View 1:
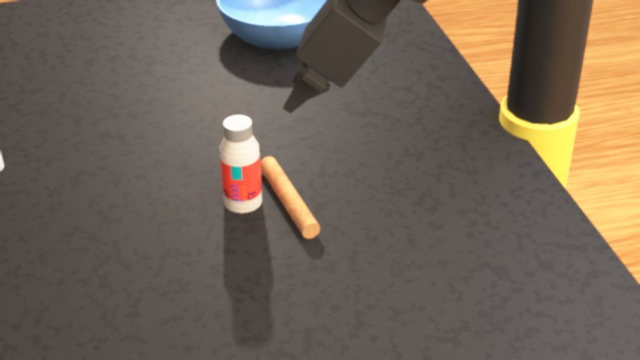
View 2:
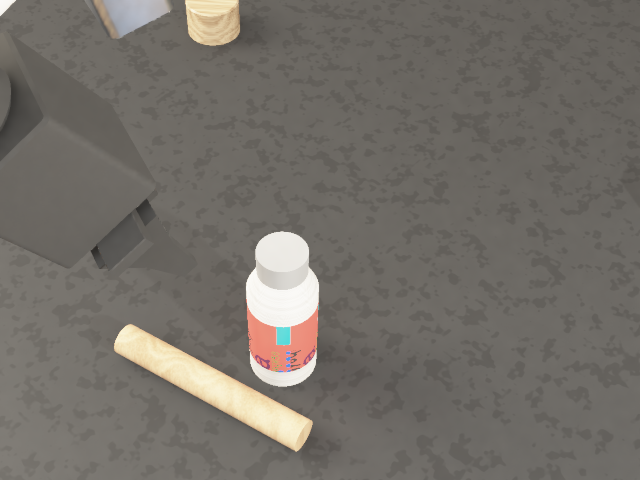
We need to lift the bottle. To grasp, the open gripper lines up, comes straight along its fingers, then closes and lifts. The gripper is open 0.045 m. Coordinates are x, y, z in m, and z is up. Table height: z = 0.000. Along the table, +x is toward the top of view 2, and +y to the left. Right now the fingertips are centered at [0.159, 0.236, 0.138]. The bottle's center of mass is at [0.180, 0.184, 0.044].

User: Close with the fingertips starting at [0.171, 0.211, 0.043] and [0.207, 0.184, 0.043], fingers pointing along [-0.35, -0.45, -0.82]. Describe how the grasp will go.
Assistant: It slips out as the fingers close.
